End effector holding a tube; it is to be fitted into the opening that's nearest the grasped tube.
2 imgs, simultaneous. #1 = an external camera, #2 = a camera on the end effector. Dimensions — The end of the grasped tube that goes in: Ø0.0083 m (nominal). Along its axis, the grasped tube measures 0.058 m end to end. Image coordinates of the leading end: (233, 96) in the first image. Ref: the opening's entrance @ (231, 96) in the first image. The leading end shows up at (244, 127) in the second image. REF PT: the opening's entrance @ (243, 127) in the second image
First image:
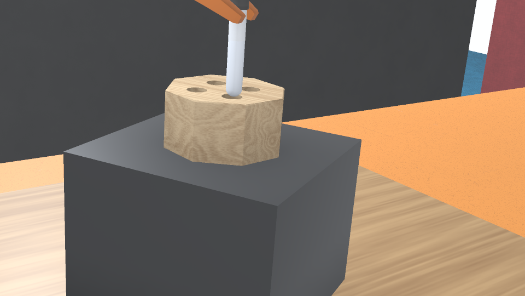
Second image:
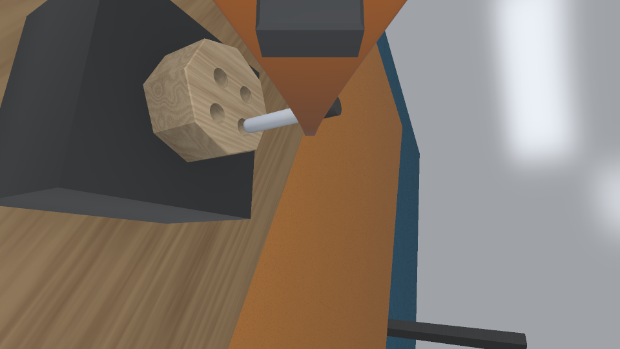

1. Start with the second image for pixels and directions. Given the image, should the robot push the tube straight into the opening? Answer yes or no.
Yes. It's lined up and straight, so slide it straight in.
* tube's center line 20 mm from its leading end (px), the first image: (235, 57)
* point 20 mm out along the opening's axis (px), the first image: (234, 57)
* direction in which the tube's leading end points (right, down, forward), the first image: [-0.07, 0.95, 0.31]
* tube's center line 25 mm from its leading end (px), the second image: (280, 118)
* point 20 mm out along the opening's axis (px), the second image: (272, 120)
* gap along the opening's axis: 0.2 mm
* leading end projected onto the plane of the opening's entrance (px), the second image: (244, 127)
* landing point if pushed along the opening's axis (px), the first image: (233, 96)
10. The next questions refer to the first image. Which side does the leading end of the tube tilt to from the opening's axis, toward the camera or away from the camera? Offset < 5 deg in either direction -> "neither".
neither
